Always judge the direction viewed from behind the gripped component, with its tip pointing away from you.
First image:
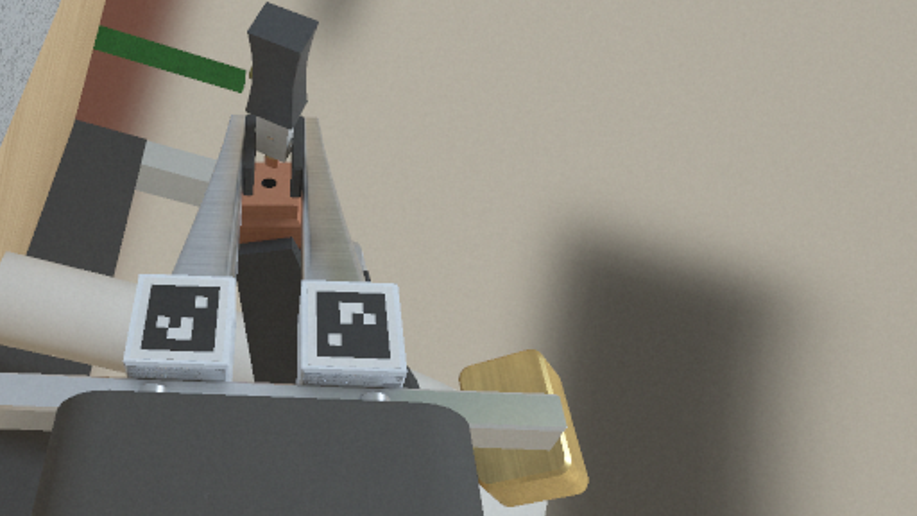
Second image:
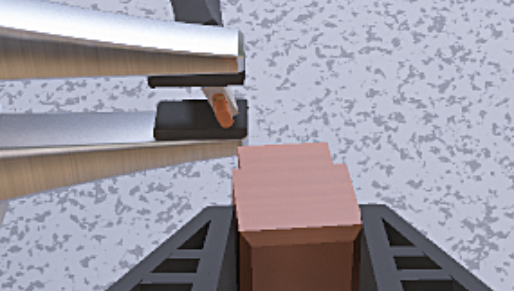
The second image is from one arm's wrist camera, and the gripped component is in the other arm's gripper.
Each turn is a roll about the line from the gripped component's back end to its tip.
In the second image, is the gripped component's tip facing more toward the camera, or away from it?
Toward
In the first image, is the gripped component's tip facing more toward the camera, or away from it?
Away
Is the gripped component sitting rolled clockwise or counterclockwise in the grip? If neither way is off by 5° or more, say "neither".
Clockwise
